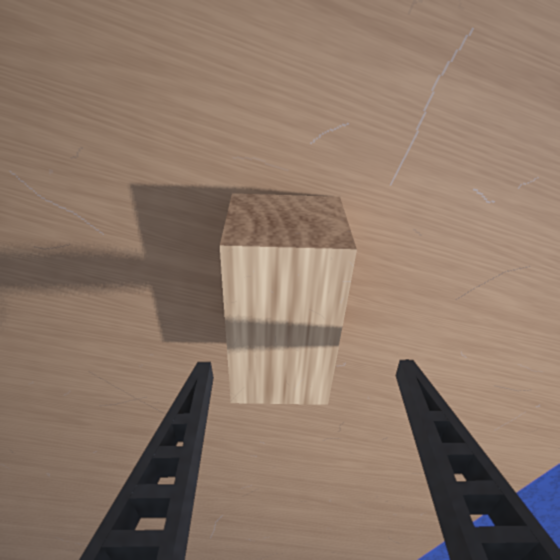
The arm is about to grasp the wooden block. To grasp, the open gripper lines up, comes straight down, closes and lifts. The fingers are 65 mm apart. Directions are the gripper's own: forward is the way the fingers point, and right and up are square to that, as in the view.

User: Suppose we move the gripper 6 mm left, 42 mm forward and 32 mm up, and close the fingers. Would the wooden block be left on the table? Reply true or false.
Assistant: false

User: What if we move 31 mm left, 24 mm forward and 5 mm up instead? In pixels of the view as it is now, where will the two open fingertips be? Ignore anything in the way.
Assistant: (140, 313) and (305, 311)

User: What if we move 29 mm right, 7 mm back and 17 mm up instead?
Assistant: (296, 348) and (506, 345)

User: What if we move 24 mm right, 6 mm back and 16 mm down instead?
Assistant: (280, 409) and (458, 407)

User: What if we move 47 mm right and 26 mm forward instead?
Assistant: (335, 317) and (495, 315)
